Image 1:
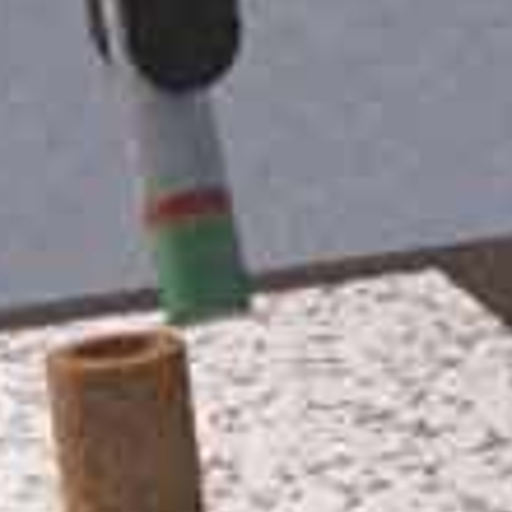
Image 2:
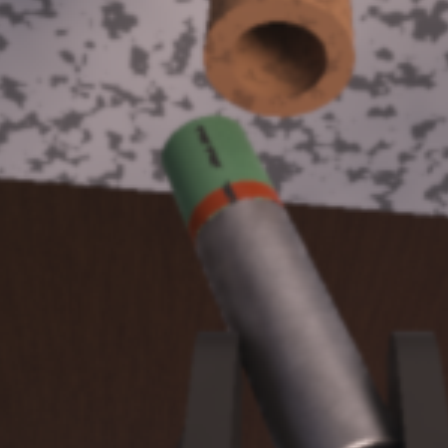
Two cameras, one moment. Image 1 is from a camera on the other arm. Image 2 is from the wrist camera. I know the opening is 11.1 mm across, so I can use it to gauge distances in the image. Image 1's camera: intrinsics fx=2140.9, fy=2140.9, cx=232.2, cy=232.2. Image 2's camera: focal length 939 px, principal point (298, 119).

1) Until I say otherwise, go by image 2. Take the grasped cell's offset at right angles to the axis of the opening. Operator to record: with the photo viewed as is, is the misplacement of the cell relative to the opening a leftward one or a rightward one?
Leftward
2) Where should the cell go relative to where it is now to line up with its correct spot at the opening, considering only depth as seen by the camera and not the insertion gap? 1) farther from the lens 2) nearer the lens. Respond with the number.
2
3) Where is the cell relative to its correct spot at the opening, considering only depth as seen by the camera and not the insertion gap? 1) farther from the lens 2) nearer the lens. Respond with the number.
1
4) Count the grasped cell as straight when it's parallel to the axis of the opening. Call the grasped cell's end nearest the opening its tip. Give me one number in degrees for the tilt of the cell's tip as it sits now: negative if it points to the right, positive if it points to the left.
+21°
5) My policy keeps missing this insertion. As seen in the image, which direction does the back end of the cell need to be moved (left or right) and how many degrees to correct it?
Left, 21 degrees
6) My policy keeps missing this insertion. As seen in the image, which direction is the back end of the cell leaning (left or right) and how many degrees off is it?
Right, 21 degrees
